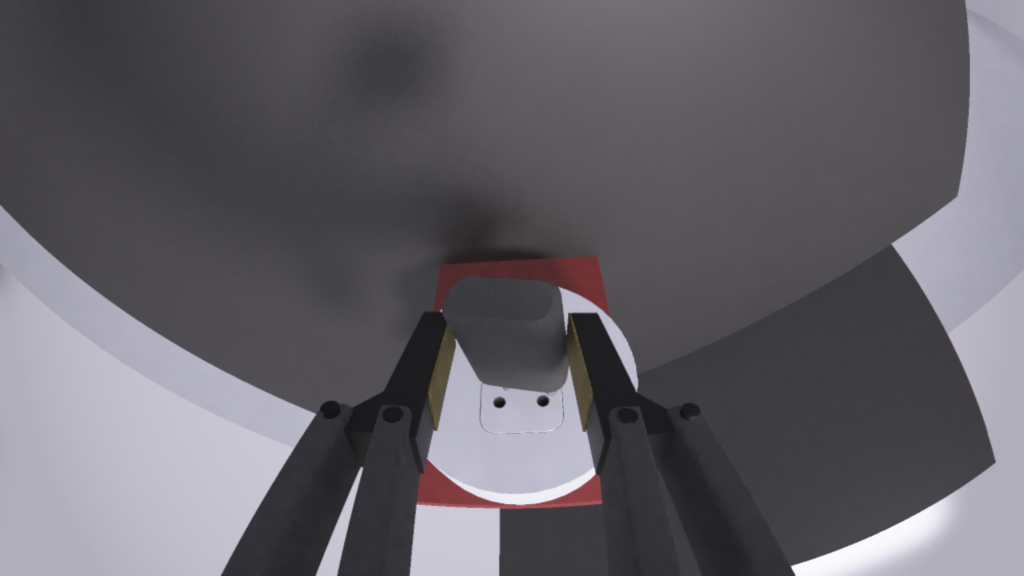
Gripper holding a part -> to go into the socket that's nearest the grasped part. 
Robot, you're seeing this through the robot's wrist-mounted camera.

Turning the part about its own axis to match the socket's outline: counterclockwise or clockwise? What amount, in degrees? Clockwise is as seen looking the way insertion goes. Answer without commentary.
counterclockwise, 13°
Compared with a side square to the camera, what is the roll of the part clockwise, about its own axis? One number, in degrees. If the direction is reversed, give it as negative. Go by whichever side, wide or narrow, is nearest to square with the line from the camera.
28
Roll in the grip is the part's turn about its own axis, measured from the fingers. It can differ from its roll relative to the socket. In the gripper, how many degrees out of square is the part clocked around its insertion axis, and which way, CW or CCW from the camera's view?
13° CW
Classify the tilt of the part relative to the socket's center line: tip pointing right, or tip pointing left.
right
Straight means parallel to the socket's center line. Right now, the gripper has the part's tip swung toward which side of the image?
Right
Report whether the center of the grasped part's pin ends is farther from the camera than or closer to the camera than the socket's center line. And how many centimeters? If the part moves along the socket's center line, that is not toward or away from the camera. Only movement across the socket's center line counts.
farther, 0.16 cm
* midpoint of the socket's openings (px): (521, 401)
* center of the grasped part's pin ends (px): (529, 389)
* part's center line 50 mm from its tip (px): (506, 320)
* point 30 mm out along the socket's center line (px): (516, 370)
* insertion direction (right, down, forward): [0.08, 0.65, 0.76]
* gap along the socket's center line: 0.85 cm
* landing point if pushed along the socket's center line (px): (529, 397)
